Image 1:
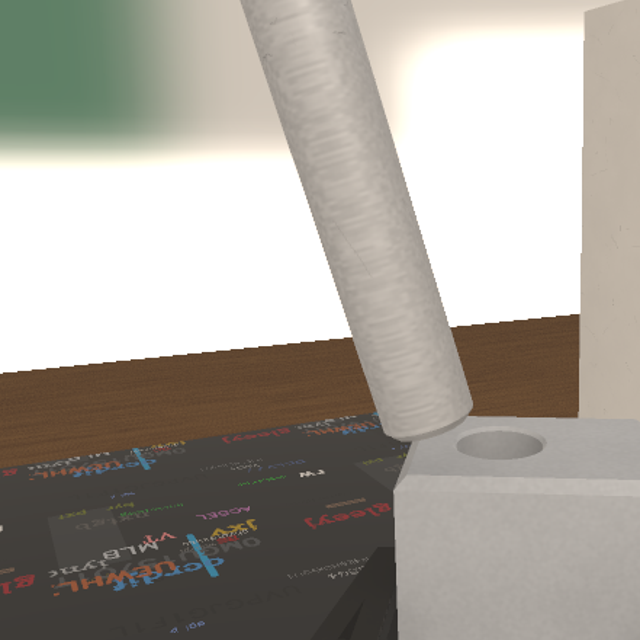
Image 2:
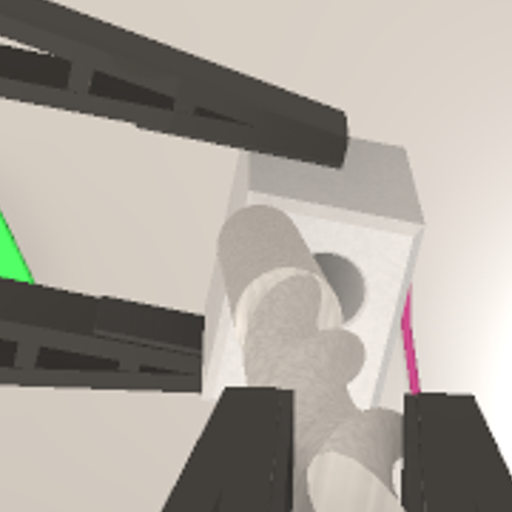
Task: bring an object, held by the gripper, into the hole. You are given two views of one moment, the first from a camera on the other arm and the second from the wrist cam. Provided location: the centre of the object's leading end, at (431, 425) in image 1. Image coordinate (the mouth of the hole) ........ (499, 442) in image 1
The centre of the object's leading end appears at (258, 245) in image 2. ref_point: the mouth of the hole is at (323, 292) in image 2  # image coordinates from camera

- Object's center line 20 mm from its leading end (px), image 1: (379, 264)
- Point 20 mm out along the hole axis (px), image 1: (499, 292)
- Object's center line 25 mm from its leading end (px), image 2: (271, 277)
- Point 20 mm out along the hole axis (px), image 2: (331, 362)
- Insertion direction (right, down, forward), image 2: [0.01, -0.27, 0.96]
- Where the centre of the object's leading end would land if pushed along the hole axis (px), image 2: (258, 227)
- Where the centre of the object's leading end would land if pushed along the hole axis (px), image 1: (432, 472)
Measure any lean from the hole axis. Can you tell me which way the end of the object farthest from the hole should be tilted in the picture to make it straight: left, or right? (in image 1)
Right
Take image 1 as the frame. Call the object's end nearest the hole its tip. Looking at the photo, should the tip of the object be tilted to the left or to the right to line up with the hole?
To the left.
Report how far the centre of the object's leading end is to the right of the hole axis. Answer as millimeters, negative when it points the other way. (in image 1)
-8.5
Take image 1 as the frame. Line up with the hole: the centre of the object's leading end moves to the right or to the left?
Right
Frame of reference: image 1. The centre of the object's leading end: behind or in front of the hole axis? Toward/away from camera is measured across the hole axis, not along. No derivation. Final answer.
In front
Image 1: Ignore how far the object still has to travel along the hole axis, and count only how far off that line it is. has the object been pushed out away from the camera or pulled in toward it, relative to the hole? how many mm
pulled in toward the camera, 10.2 mm
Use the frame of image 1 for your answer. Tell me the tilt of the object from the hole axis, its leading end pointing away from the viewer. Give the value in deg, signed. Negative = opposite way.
-0.7
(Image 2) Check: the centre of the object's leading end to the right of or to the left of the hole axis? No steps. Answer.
Left
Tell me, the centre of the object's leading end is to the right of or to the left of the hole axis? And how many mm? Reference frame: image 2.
8.3 mm left
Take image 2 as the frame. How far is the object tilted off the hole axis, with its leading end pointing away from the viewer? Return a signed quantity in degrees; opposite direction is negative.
15.5
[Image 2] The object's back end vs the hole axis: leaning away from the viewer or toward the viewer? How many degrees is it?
15.5 degrees toward
